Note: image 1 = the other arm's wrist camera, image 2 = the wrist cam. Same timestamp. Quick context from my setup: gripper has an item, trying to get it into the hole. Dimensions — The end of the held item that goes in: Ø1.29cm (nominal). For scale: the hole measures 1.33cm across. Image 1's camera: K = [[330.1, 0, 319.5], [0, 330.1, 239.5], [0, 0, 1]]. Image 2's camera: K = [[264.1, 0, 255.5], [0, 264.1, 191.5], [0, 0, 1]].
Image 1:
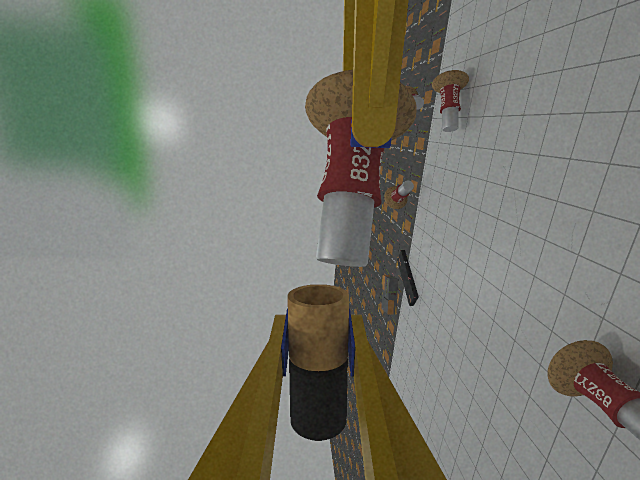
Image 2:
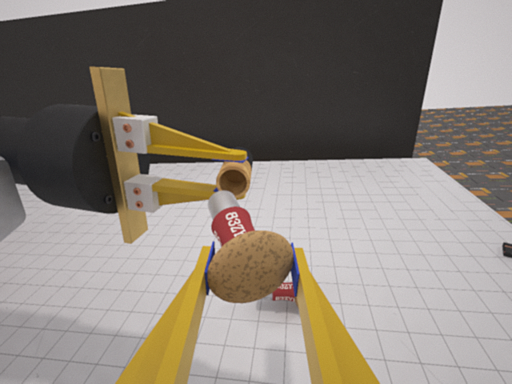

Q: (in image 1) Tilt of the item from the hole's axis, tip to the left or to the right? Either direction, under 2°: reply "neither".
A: left

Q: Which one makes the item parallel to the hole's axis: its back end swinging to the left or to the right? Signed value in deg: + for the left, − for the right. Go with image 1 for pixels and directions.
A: +6.9

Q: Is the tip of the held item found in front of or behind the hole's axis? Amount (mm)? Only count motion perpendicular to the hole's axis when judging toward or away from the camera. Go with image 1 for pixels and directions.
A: in front, 4 mm

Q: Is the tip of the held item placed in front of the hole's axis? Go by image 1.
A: yes

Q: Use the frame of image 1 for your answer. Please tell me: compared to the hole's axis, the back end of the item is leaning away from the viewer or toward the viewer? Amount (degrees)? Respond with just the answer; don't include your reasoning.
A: away, 22.4°
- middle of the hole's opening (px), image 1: (318, 294)
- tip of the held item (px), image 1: (341, 262)
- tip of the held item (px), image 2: (221, 202)
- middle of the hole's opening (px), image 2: (233, 182)
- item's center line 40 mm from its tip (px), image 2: (251, 266)
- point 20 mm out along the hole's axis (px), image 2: (227, 200)
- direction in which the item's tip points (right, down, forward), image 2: [-0.35, -0.50, 0.80]
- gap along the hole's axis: 10 mm
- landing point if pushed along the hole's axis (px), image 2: (224, 193)
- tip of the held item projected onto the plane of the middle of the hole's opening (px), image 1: (340, 301)
